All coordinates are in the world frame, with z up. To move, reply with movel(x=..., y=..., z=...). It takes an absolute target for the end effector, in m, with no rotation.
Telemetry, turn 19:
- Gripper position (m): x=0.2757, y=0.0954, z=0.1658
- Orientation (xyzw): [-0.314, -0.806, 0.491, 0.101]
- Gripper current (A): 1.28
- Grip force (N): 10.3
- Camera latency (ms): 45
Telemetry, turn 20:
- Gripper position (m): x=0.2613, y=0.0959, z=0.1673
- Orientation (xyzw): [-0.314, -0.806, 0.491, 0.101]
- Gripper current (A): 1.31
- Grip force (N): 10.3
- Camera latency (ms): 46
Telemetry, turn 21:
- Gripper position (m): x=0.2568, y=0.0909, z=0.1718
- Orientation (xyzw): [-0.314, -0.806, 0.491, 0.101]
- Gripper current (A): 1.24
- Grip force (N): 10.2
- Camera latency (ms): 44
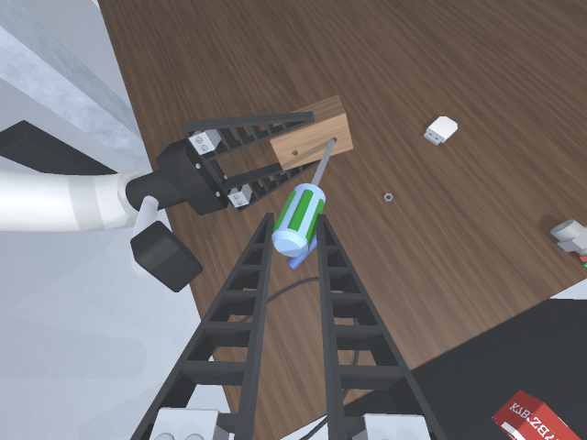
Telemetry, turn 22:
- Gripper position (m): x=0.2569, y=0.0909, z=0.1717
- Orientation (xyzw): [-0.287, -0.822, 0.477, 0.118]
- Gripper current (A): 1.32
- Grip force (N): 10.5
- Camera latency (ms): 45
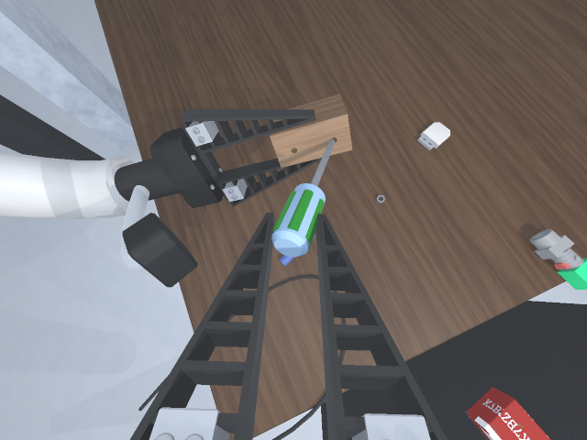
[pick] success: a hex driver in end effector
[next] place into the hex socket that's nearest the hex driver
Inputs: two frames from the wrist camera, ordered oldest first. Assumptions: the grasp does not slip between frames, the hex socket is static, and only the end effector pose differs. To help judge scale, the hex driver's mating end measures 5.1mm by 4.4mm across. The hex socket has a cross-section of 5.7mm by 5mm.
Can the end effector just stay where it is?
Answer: movel(x=0.2569, y=0.0909, z=0.1717)
